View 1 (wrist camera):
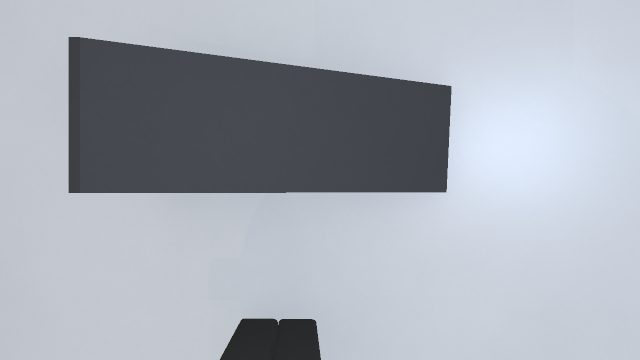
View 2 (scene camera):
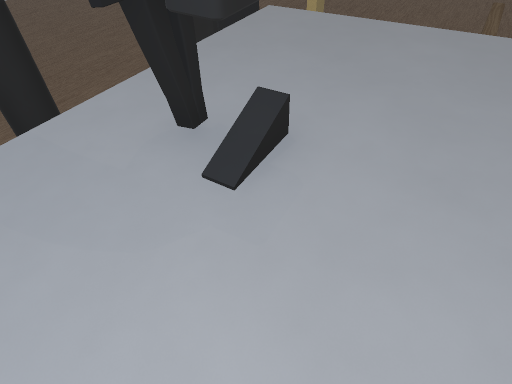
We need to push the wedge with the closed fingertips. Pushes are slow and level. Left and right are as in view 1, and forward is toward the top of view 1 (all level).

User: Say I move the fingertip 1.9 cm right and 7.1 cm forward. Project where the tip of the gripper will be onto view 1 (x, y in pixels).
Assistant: [355, 58]

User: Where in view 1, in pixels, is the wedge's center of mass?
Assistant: [250, 130]

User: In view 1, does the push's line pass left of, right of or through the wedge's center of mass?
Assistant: Right of it

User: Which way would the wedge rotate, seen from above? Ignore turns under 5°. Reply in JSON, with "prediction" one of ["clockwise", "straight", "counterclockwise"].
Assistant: {"prediction": "counterclockwise"}
